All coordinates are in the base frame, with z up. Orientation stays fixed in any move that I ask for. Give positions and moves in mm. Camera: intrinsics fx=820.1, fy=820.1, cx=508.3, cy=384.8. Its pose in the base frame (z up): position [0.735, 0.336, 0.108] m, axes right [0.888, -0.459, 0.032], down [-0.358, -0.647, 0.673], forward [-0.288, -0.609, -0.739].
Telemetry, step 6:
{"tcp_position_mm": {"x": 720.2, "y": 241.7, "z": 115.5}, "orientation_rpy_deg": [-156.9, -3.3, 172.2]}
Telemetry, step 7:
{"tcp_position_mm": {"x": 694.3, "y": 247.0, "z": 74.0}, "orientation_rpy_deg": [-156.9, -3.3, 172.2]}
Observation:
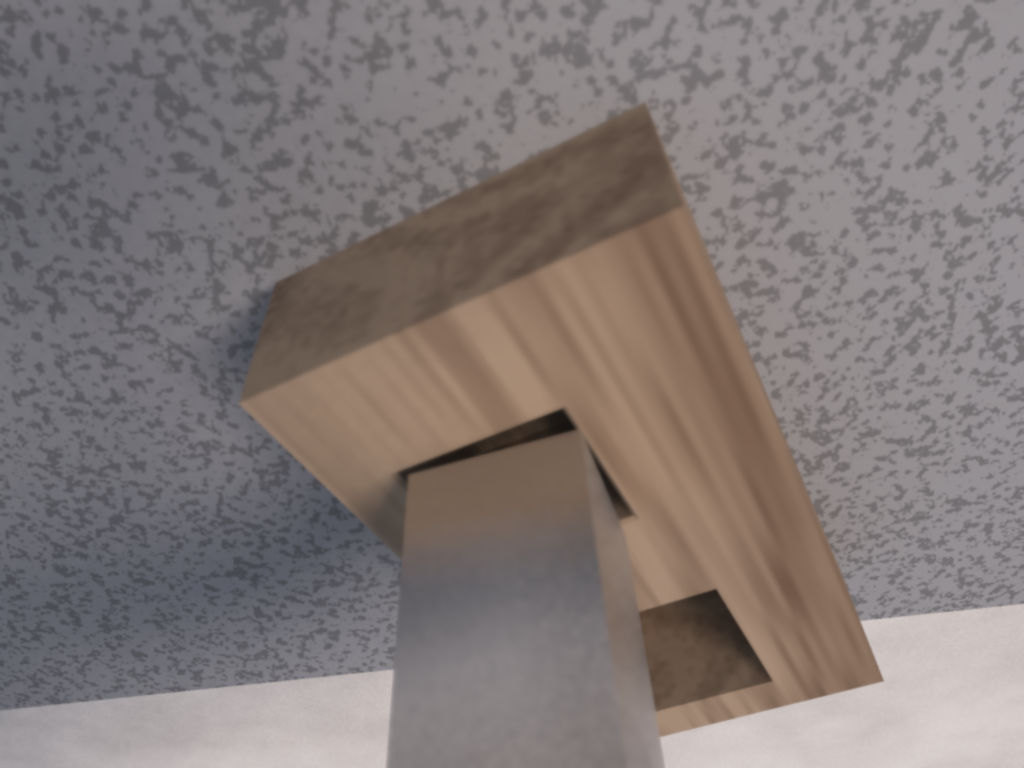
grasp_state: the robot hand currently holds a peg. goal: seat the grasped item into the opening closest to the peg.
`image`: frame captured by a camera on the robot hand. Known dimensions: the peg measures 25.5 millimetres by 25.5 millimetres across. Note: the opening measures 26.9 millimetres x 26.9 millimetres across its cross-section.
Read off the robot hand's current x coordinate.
694.3
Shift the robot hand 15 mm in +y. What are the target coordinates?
{"x": 694.3, "y": 262.0, "z": 74.0}
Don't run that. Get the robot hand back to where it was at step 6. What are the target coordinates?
{"x": 720.2, "y": 241.7, "z": 115.5}
